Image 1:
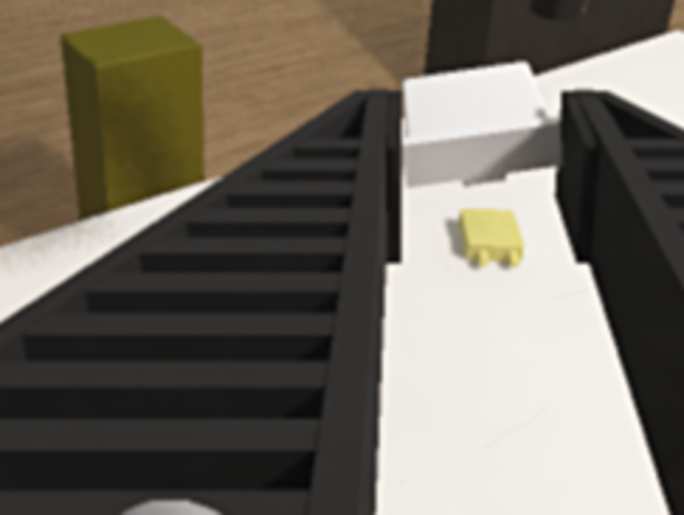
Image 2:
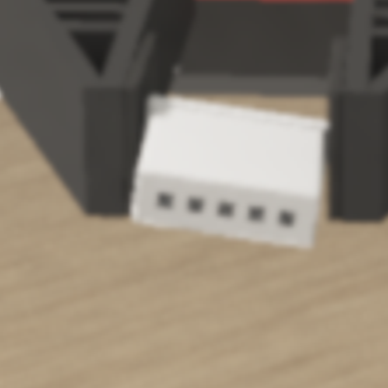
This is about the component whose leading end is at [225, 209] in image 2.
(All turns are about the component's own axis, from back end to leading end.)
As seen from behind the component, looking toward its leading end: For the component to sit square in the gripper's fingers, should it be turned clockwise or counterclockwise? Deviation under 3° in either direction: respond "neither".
clockwise
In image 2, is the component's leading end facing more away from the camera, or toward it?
toward
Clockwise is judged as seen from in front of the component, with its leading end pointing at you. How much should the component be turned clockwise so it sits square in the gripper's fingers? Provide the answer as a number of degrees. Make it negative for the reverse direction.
-8
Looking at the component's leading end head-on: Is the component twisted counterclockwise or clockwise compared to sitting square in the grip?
clockwise
